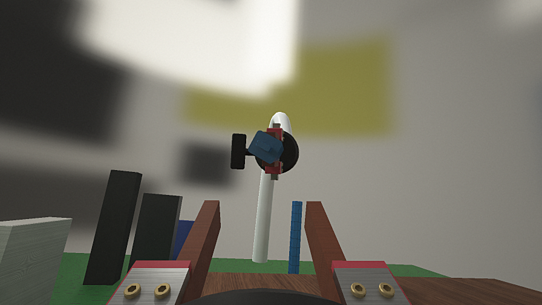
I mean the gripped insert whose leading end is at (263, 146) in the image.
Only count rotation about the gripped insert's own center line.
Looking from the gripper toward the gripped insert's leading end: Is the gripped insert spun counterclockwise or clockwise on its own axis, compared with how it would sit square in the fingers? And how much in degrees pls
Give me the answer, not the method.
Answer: counterclockwise, 27°

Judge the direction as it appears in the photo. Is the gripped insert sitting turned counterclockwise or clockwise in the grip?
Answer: clockwise

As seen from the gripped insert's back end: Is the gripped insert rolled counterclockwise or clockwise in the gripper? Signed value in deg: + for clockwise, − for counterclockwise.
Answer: -27

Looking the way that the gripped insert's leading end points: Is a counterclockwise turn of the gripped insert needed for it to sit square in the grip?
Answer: no
